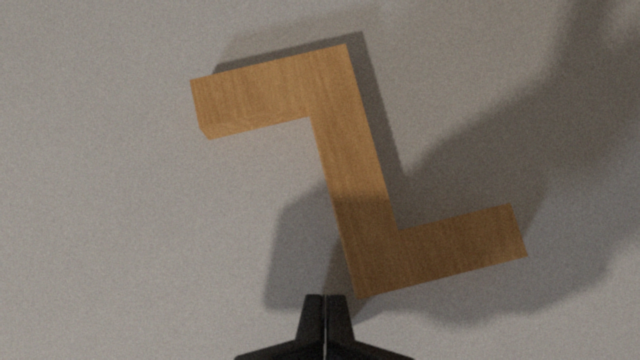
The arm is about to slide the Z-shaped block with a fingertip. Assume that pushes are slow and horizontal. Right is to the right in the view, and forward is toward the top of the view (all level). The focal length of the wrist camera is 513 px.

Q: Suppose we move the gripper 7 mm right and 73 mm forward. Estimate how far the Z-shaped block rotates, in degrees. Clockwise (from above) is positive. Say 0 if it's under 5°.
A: 0

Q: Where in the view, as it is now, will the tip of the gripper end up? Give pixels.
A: (342, 112)
